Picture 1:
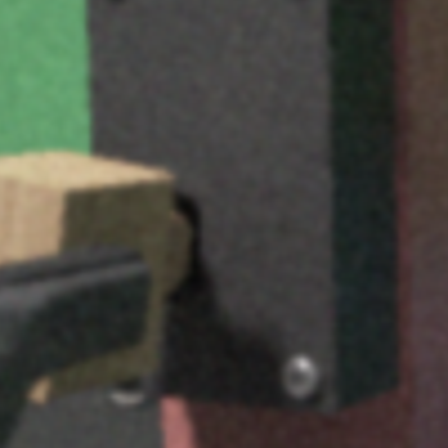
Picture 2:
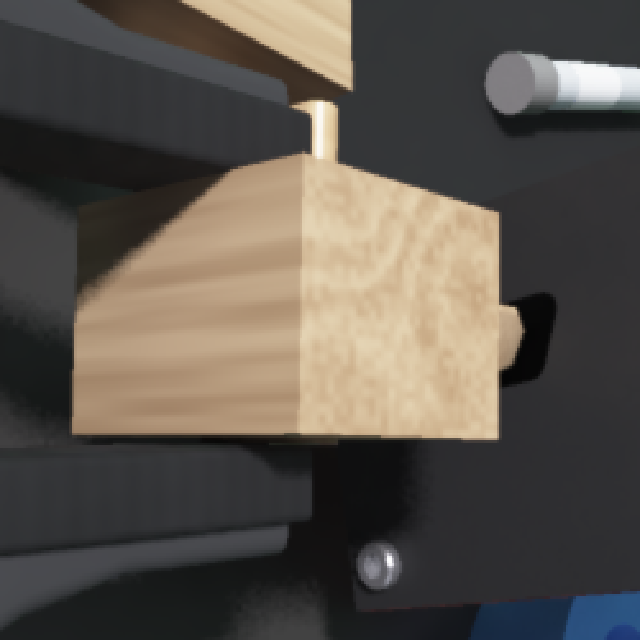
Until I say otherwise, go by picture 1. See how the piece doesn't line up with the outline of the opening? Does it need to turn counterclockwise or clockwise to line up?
counterclockwise
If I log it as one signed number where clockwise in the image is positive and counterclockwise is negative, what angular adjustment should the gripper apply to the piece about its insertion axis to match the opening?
-9°
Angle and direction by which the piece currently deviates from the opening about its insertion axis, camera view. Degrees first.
9° clockwise
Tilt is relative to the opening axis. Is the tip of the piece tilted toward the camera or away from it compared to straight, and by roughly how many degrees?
Toward the camera, 2°
